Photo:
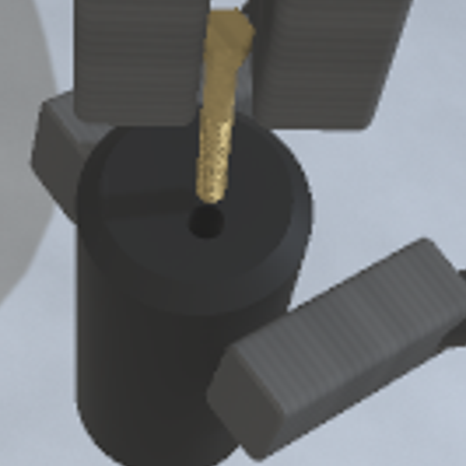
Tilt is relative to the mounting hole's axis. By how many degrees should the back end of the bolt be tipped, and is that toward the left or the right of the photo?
2°, toward the right.
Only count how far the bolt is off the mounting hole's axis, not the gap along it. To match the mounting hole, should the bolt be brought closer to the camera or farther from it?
Closer
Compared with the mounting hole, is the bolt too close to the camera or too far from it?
Too far
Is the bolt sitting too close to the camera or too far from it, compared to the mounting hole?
Too far
